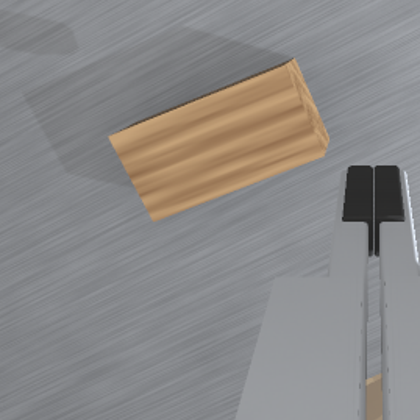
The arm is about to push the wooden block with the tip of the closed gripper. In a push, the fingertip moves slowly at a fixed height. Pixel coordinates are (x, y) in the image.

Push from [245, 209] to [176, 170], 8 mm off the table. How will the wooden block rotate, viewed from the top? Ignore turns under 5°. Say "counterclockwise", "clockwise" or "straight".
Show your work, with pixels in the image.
In the image, it goes mostly left.
The center of mass is at [226, 137]. Projected to the push's height, it's at [230, 134].
The push's line passes below the center of mass.
Pushing left, below the center of mass, turns it clockwise.
Answer: clockwise
